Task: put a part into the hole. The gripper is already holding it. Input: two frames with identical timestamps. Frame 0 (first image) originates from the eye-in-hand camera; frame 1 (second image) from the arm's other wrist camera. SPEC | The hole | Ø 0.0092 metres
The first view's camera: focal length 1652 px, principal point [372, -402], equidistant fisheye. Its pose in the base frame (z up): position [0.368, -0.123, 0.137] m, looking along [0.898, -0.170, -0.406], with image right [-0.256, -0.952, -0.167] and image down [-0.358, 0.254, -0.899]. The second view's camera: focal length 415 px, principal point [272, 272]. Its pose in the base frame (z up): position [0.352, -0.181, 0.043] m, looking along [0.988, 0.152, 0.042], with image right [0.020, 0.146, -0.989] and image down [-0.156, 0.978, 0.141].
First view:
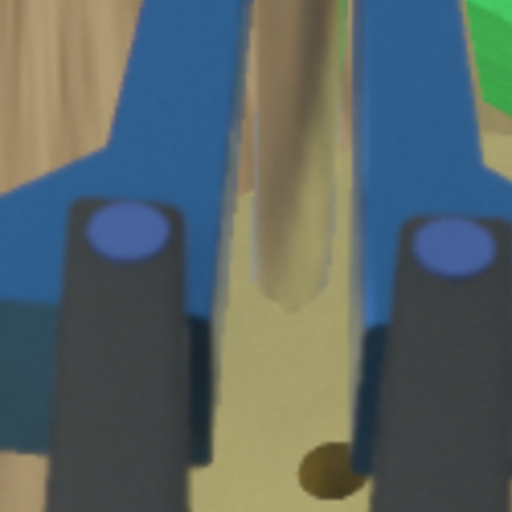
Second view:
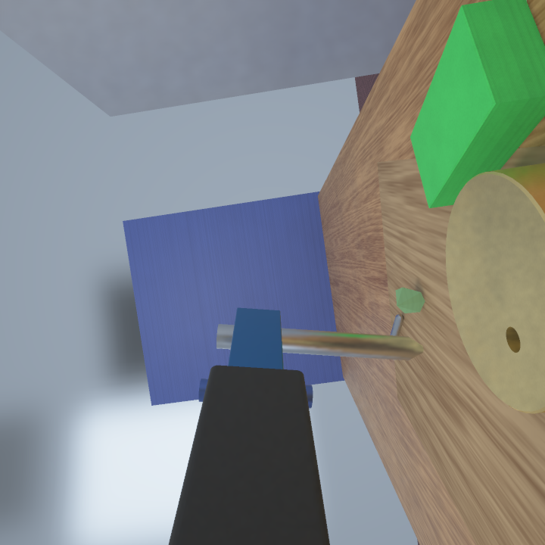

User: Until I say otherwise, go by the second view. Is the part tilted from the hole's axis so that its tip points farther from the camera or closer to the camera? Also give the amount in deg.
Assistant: 7° farther

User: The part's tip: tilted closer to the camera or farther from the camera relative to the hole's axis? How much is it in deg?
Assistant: 7° farther

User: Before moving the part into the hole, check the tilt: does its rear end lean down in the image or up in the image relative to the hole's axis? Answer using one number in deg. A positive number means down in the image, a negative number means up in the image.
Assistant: -11
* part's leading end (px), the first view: [289, 305]
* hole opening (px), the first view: [334, 470]
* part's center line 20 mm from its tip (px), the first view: [295, 176]
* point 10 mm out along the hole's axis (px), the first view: [319, 423]
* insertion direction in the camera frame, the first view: [0.17, 0.90, 0.41]
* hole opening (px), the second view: [513, 339]
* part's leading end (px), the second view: [421, 349]
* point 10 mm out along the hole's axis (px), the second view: [484, 343]
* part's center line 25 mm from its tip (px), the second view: [352, 344]
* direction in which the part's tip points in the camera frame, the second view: [1.00, 0.07, 0.04]
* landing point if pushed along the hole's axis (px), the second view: [512, 337]
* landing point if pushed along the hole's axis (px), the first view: [341, 468]
